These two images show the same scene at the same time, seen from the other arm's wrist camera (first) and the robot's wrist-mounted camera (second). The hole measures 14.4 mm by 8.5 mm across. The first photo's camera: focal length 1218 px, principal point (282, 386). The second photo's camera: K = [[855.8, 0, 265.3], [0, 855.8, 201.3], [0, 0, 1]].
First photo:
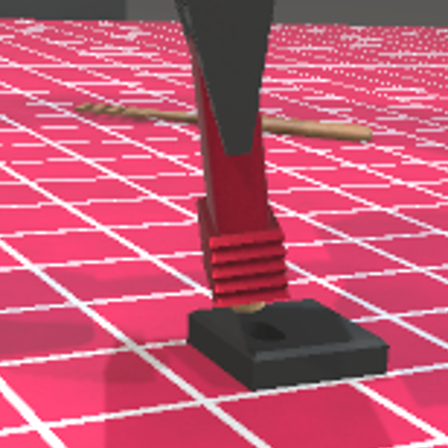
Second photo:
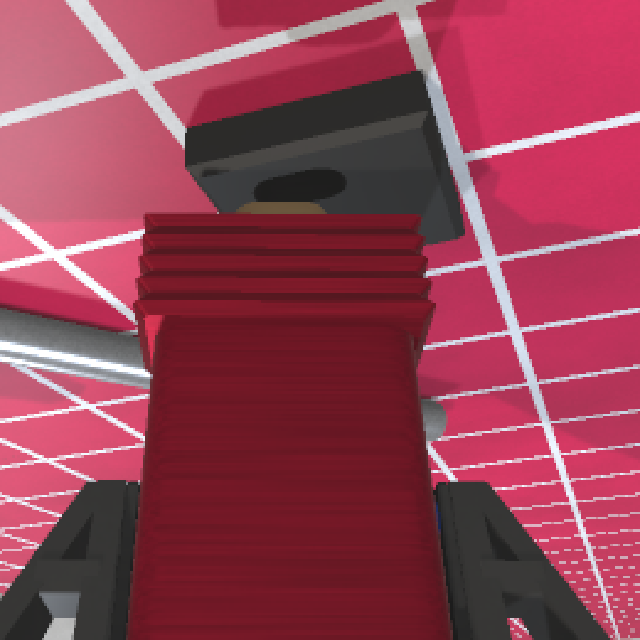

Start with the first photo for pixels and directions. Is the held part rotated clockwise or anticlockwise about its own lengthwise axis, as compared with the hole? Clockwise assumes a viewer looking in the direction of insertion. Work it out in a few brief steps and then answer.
Across its leading end, its midline runs from (230, 304) to (262, 300)
Matched to the hole, that would run from (232, 306) to (260, 298)
So it's rolled about 20° clockwise
So: clockwise
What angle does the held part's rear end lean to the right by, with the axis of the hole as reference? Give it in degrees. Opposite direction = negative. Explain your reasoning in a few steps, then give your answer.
Leading end at (246, 302)
30 mm back along its center line: (233, 173)
If it were straight, that would be at (253, 171)
The difference has a component of 19.7 px to the left
At about 4.53 px/mm, that's 19.7 / 4.53 = 4.3 mm
Its rear end leans asin(4.3 / 30) = 8° that way, so its leading end points to the right
So: -8
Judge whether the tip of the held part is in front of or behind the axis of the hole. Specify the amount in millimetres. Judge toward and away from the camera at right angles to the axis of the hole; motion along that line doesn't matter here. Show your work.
The first photo: leading end at (246, 302), hole at (262, 331)
The second photo: leading end at (280, 219), hole at (299, 188)
Let g be the gap along the axis, d the offset away from the first photo's camera, and s the offset to the right in the first photo
s ≈ -4.1 mm
In the first photo it looks 6.4 mm out along the axis: 0.95 g + 0.31 d = 6.4
In the second photo it looks -2.9 mm across the axis (right is positive): 0.97 d - 0.23 s = -2.9
Solving: g = 8.0 mm, d = -4.0 mm
So: 4.0 mm in front
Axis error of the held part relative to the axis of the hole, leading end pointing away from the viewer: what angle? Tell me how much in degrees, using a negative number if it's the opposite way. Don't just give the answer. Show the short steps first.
If it were straight, the held part would be seen about 73° from end-on
It's seen about 70° from end-on
Its rear end leans 73 - 70 = 3° toward the viewer, so its leading end points away from the viewer
So: 3
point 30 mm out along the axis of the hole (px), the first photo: (270, 205)
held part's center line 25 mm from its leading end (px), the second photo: (283, 377)
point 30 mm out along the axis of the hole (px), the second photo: (313, 380)
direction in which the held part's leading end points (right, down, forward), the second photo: [0.00, -0.75, 0.66]
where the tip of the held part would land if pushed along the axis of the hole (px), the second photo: (277, 171)
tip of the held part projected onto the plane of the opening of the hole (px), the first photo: (244, 335)
